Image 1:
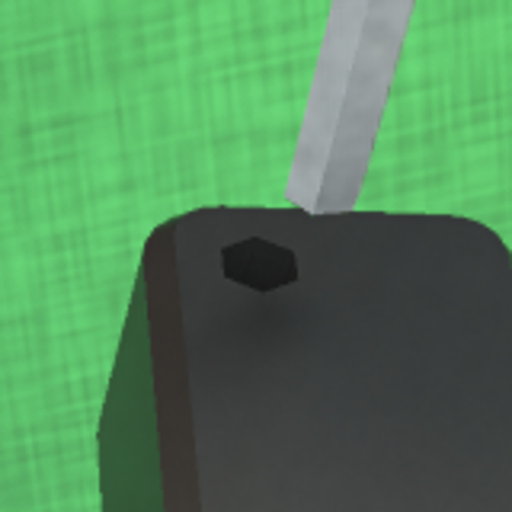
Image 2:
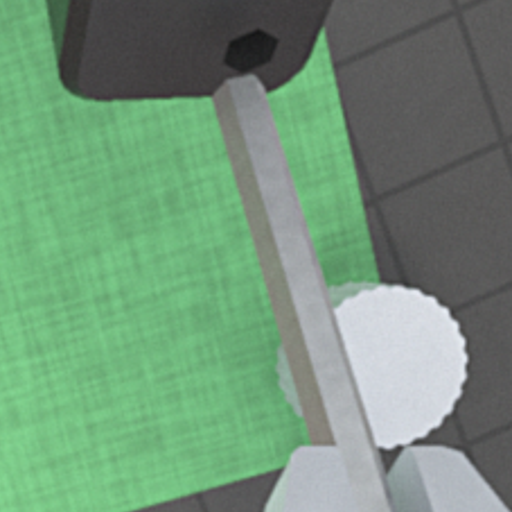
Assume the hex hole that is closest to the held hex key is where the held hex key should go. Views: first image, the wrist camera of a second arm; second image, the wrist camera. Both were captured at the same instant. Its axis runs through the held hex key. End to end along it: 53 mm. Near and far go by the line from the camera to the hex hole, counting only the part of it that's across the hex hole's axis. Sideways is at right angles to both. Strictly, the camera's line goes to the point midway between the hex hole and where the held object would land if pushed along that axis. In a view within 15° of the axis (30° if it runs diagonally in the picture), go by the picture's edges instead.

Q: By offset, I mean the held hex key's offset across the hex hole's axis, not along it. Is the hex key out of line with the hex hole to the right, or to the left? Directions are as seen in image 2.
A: left
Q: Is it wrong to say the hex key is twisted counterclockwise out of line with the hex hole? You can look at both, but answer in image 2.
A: Yes
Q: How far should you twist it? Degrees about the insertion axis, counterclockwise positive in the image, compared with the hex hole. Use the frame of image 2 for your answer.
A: +21.6
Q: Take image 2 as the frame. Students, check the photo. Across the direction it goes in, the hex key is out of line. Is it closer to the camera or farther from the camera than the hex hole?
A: Closer
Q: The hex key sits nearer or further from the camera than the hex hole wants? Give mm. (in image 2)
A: Nearer, 1.1 mm.
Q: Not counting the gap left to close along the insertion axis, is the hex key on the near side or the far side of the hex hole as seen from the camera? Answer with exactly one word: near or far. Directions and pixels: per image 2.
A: near
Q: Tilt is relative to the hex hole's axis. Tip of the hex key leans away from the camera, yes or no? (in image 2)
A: No
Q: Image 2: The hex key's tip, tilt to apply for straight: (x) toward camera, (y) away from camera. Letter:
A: y
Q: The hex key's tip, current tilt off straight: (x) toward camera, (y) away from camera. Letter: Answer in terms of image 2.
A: x
